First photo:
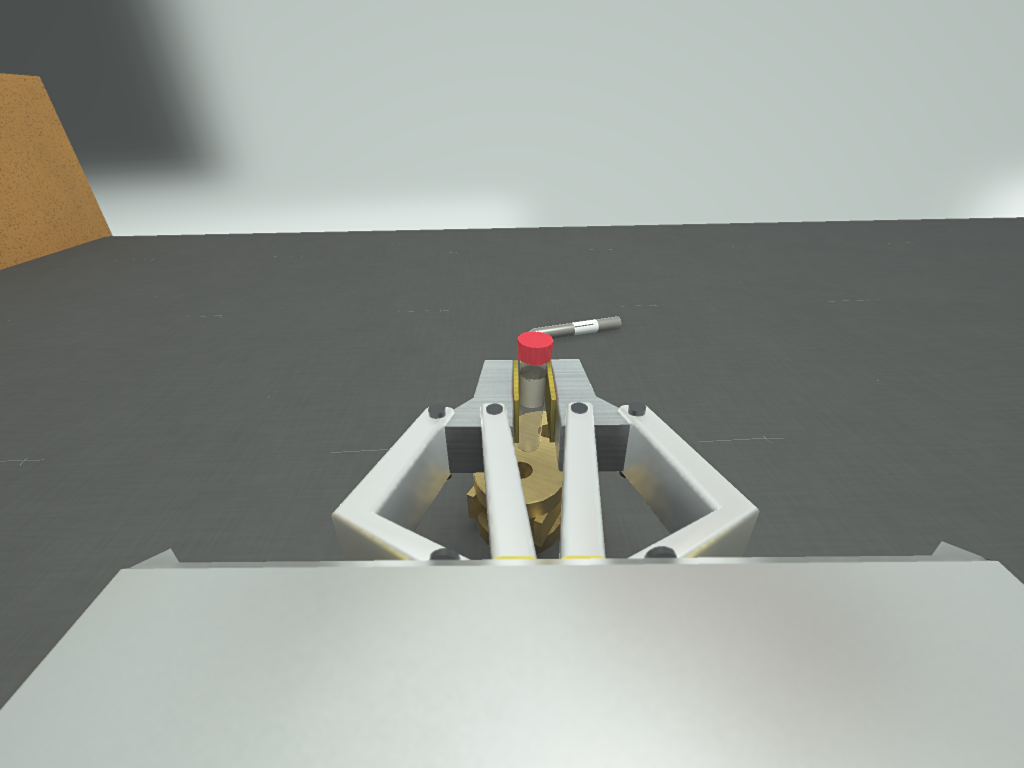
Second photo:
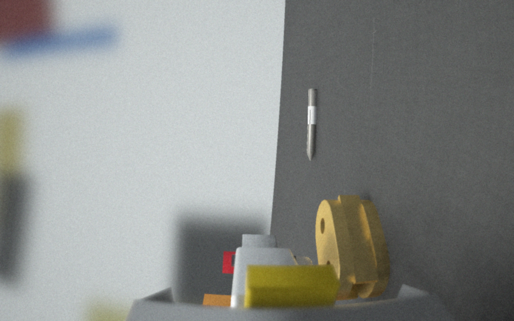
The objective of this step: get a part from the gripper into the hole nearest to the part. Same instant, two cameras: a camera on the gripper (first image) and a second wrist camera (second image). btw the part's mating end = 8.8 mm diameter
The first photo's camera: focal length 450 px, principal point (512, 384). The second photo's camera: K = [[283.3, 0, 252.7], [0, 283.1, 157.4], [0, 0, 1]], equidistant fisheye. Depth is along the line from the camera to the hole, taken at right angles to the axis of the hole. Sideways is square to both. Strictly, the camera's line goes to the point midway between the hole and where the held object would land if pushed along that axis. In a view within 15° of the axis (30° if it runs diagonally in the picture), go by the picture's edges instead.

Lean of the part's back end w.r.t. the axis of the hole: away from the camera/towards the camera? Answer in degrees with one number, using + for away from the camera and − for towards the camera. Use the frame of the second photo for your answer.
-4

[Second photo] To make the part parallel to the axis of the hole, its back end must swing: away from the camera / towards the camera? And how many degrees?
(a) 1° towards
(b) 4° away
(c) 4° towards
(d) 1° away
b

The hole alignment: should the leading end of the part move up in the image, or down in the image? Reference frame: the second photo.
Down

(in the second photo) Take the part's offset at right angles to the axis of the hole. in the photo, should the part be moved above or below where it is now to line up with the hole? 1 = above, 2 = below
2

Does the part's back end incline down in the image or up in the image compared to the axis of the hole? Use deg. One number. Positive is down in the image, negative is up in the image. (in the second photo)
-1

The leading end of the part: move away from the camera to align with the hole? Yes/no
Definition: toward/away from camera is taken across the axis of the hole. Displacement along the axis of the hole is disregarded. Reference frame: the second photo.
Yes

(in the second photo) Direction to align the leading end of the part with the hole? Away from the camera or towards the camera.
Away

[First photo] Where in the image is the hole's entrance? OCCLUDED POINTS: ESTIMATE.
(520, 470)

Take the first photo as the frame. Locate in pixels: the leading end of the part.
(527, 449)

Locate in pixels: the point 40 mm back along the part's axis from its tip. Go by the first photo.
(534, 353)

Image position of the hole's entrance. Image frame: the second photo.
(328, 269)

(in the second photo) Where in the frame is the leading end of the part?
(311, 264)

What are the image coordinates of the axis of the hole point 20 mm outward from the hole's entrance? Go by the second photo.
(290, 270)

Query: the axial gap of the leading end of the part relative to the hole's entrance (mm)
9 mm

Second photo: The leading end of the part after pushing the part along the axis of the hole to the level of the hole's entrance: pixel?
(328, 264)

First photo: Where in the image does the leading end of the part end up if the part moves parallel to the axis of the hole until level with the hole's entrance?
(527, 468)

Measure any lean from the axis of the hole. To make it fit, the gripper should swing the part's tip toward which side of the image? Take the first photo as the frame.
Right

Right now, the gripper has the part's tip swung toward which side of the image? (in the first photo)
Left
